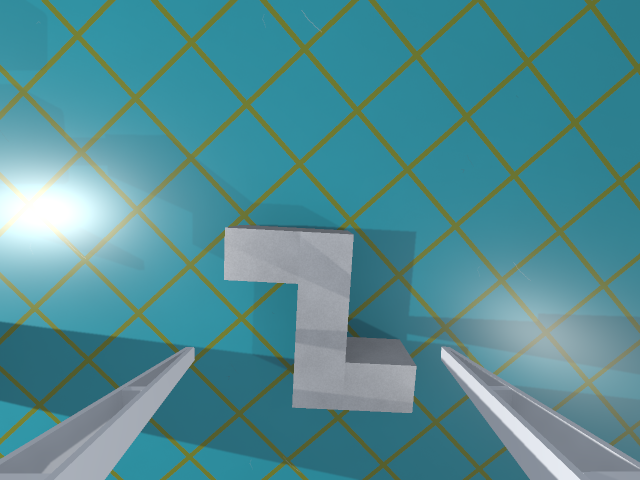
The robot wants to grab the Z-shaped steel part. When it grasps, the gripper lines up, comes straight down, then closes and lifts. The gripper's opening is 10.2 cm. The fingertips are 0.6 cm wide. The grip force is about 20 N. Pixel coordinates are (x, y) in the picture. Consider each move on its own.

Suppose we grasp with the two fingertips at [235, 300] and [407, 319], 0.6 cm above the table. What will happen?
It's held firmly, and lifts cleanly.

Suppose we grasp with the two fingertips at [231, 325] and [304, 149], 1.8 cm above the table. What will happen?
It swings in the fingers, since they grip too far from its center of mass.

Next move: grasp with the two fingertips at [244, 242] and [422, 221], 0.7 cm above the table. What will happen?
A finger hits the Z-shaped steel part on the way in.
